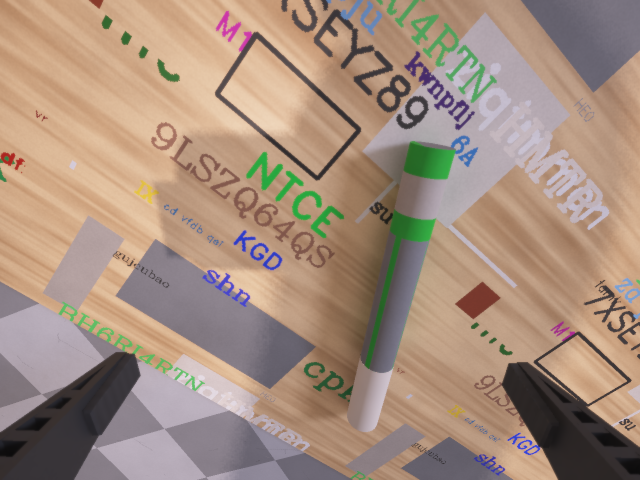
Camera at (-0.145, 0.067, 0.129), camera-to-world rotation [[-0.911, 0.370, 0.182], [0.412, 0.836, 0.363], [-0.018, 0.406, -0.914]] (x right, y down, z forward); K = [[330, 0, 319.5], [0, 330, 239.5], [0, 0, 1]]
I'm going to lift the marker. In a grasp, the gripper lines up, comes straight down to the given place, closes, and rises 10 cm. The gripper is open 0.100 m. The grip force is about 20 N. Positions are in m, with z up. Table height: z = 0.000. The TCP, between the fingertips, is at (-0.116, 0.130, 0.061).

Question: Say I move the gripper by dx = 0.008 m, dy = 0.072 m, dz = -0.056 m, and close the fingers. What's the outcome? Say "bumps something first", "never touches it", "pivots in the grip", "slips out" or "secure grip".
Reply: secure grip

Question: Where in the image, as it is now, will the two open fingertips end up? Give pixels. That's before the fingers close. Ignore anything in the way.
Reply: (268, 384) and (463, 389)
